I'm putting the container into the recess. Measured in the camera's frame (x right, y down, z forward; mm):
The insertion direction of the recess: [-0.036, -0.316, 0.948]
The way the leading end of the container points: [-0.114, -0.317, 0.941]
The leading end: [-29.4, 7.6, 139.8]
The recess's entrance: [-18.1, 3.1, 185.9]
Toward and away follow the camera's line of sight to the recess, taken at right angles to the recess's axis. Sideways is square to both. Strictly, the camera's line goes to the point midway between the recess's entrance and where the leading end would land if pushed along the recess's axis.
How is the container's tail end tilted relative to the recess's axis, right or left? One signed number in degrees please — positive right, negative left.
4

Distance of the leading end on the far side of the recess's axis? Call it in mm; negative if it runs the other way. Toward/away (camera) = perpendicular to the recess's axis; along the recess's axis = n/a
-6

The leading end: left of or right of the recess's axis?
left
